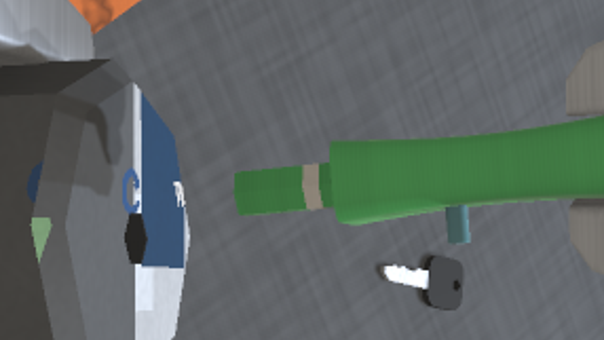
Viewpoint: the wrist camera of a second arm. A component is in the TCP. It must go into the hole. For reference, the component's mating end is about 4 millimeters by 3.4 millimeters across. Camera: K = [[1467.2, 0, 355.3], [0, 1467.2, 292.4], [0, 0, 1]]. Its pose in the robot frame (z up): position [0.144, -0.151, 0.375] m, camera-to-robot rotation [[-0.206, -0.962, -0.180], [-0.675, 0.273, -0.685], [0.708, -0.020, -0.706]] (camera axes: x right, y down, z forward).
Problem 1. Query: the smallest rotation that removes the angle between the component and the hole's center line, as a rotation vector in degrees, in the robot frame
[-6, -3, -2]
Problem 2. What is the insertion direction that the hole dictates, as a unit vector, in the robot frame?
[0.15, 0.47, -0.87]
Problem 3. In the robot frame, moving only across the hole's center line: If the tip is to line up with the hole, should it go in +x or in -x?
-x
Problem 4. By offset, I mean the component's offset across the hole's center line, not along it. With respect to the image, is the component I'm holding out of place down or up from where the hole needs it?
up
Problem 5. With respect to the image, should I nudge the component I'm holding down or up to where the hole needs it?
down
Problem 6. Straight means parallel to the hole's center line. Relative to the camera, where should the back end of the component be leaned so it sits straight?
Toward the camera
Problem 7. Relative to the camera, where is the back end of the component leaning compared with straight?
Away from the camera
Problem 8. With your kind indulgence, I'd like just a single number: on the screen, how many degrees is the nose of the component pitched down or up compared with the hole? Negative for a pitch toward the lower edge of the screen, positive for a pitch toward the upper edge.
-4°
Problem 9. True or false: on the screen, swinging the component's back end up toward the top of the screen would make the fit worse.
True
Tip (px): [239, 194]
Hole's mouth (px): [136, 238]
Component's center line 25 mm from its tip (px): [553, 163]
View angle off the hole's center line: 66°
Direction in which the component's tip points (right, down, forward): [-0.98, 0.08, 0.18]
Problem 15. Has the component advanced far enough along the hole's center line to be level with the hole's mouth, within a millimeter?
No
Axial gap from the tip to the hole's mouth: 9 mm
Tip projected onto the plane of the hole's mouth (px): [135, 196]
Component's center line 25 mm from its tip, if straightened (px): [551, 187]
